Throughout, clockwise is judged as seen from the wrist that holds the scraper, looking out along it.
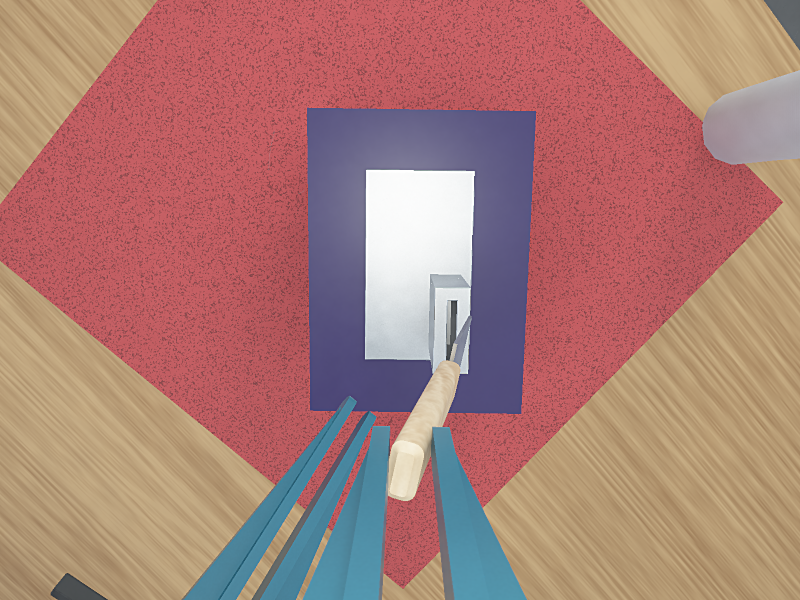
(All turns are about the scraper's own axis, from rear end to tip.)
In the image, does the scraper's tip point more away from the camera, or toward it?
away

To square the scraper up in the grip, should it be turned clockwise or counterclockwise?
counterclockwise
